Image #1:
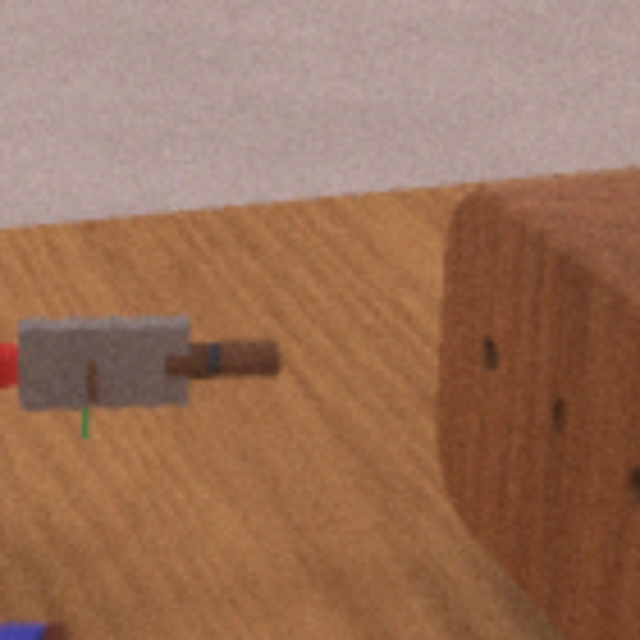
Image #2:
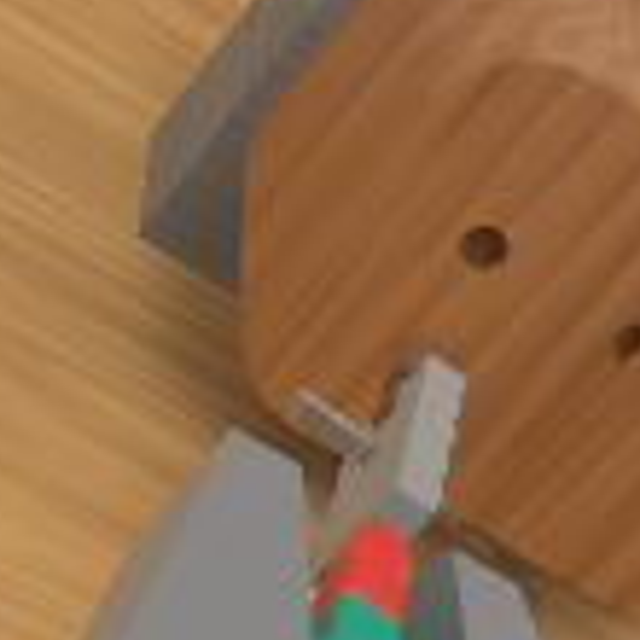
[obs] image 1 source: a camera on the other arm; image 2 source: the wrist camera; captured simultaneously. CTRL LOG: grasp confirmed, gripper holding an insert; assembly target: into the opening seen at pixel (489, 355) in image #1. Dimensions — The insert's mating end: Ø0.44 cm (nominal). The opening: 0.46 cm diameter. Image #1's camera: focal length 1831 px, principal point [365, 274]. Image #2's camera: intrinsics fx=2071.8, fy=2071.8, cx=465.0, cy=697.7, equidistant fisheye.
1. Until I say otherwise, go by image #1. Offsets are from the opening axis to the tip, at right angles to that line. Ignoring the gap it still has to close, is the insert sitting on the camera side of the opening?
No
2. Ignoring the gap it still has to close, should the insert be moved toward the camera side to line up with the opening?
Yes
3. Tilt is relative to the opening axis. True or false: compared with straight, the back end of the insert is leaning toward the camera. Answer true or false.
false
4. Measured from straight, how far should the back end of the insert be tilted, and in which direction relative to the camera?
11°, toward the camera
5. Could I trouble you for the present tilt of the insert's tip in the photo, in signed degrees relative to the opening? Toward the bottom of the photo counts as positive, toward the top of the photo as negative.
+7°
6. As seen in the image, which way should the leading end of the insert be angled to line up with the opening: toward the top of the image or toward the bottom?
top
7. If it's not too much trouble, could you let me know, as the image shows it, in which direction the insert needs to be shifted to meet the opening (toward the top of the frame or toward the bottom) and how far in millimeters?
Toward the bottom of the frame, 3.7 mm
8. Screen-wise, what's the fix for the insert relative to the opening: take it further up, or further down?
Take it further down on the screen.
